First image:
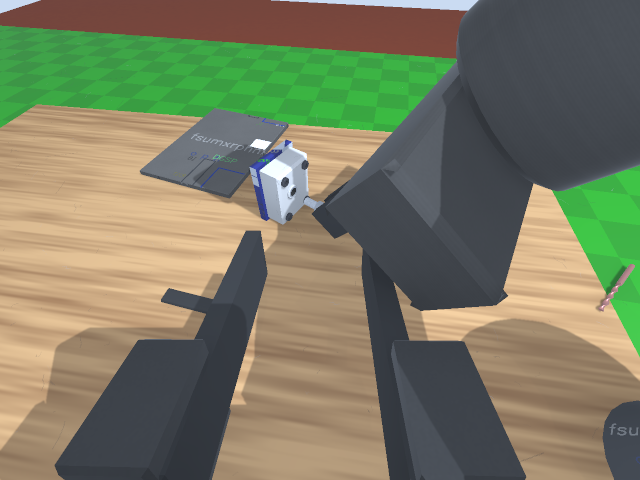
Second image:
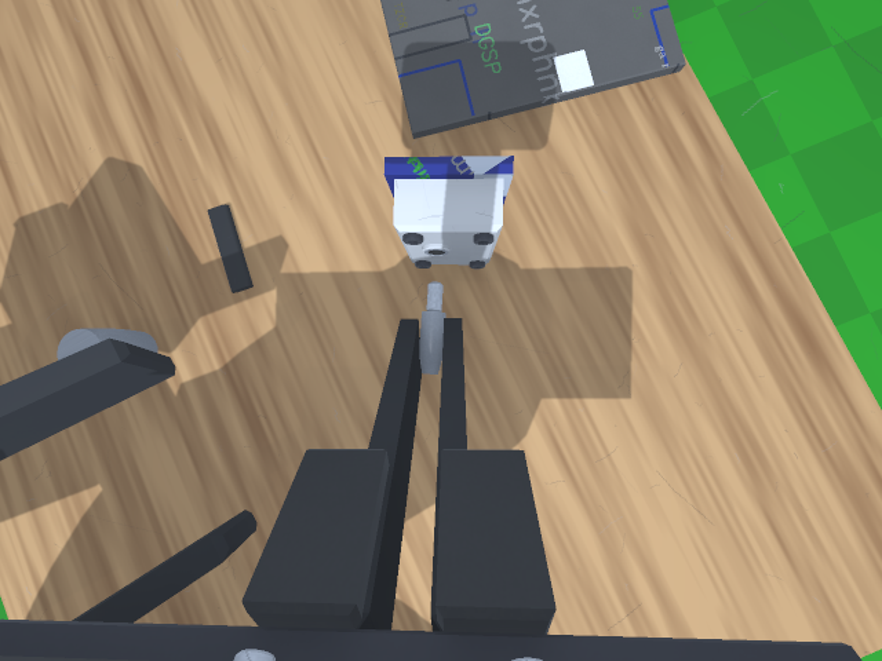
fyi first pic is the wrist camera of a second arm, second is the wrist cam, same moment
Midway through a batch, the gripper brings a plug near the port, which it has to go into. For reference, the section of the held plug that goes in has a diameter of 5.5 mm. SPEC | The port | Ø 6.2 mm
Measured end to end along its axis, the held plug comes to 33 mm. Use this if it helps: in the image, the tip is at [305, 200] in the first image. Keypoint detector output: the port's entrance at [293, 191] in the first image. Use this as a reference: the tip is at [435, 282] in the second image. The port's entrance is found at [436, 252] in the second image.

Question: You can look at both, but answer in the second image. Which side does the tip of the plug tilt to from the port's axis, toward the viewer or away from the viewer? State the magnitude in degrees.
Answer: 1 degree away
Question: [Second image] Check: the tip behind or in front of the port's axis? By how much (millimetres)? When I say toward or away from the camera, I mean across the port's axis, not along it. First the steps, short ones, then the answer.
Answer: The second image: tip at [435, 282], port at [436, 252]
The first image: tip at [305, 200], port at [293, 191]
Let g be the gap along the axis, d the offset away from the second image's camera, and s the offset to the right in the second image
s ≈ 0.0 mm
In the second image it looks 10.9 mm out along the axis: 0.96 g + 0.27 d = 10.9
In the first image it looks 1.8 mm across the axis (down is positive): 0.69 d - 0.72 s = 1.8
Solving: g = 10.6 mm, d = 2.6 mm
Answer: 2.6 mm behind
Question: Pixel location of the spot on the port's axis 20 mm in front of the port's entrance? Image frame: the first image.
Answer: [316, 202]
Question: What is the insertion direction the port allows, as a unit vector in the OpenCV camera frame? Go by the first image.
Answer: [-0.83, -0.44, 0.35]
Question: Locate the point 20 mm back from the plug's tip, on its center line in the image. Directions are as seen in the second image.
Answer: [432, 337]
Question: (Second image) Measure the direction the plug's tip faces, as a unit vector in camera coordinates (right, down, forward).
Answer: [0.06, -1.00, 0.07]
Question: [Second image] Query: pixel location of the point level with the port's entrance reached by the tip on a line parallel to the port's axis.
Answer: [436, 254]
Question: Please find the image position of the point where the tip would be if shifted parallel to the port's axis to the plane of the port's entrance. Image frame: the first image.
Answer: [293, 194]
